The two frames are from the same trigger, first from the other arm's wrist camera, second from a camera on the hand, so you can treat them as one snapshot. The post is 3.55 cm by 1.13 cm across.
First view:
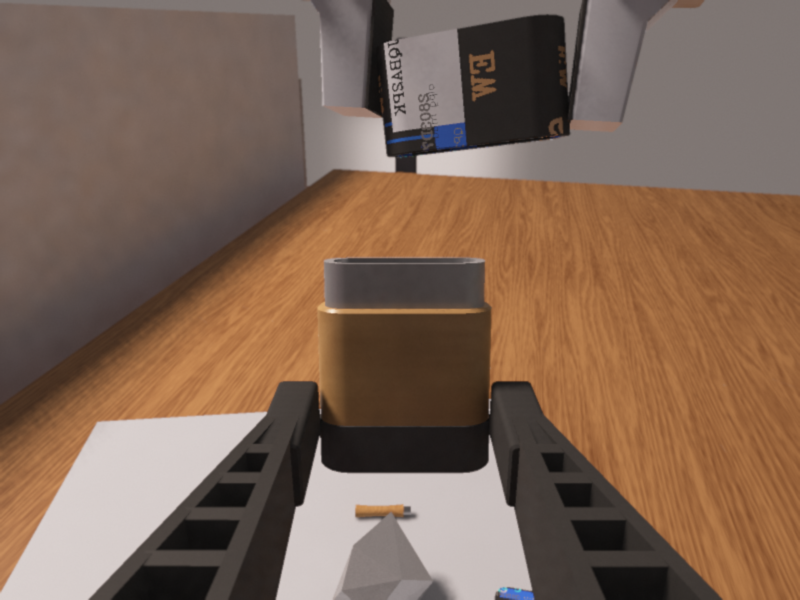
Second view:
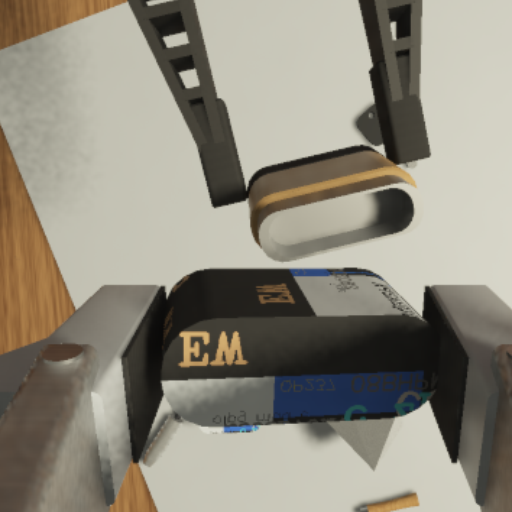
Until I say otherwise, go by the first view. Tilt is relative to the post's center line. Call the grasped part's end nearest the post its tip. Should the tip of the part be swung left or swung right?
It should be swung left.
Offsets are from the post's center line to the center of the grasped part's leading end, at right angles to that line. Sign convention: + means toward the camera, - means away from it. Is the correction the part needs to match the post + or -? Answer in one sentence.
The correction is +.
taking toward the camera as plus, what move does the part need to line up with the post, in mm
+7.3 mm
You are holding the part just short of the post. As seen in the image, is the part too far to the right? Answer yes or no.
Yes
